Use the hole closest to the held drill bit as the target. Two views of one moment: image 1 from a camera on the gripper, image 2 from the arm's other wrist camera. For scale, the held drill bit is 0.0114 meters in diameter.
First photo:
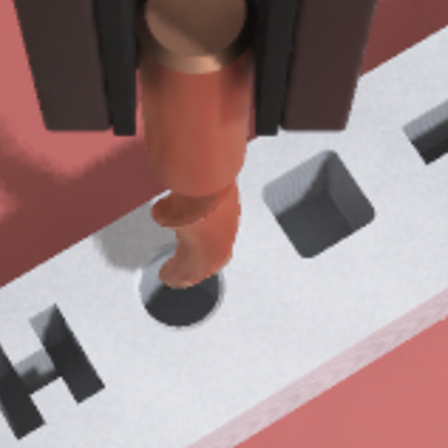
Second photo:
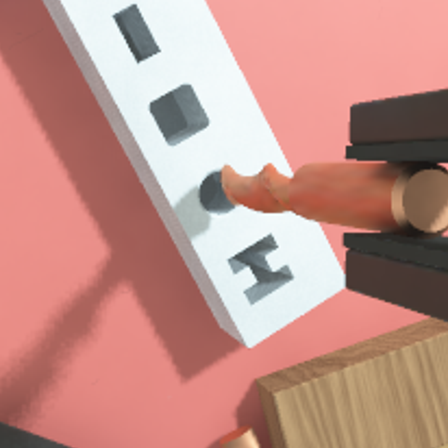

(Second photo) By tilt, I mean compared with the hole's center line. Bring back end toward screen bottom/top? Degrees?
Toward screen bottom, 2°
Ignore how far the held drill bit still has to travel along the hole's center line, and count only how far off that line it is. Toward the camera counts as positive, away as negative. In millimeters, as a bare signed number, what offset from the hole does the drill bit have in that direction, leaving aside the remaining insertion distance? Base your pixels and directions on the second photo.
1
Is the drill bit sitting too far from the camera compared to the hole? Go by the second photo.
No
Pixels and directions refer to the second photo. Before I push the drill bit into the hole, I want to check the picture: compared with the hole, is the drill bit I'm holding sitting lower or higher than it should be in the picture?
higher
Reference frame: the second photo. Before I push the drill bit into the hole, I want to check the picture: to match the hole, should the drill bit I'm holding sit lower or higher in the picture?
lower
